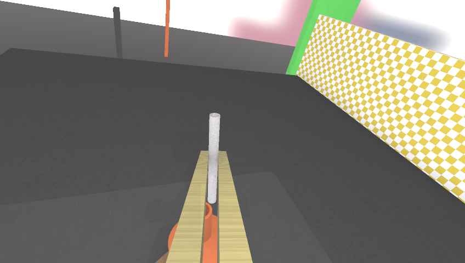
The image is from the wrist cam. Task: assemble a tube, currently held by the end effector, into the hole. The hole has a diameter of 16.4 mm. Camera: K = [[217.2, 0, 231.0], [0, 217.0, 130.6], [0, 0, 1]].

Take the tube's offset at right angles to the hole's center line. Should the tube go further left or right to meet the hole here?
left
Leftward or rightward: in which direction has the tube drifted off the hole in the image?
Rightward
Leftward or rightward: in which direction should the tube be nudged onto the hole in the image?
Leftward
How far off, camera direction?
3.6 mm too close to the camera.
